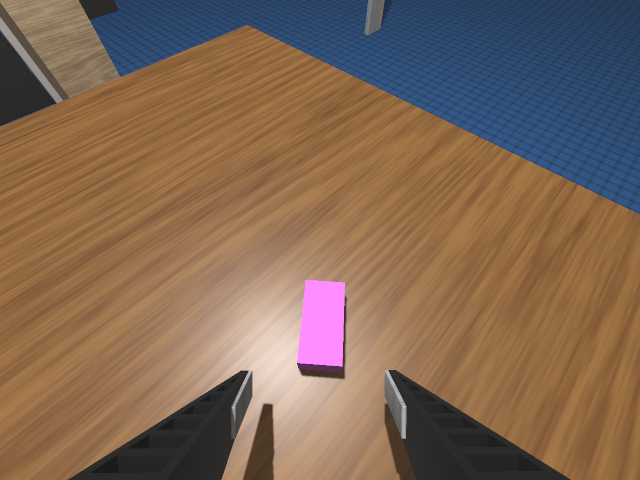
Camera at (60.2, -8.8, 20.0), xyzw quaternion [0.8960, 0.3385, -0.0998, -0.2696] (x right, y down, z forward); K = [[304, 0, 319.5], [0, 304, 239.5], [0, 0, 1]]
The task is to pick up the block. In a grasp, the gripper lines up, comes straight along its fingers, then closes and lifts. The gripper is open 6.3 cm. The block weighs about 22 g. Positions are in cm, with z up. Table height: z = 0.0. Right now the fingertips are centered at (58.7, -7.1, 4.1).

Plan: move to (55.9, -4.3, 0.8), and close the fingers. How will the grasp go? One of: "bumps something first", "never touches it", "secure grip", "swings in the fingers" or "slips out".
secure grip

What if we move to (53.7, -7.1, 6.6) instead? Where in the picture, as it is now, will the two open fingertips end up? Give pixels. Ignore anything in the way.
(170, 297) and (305, 297)

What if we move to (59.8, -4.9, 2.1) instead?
(302, 371) and (417, 370)

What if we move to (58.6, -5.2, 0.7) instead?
(285, 364) and (391, 364)

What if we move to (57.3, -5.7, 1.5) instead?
(262, 352) and (370, 352)
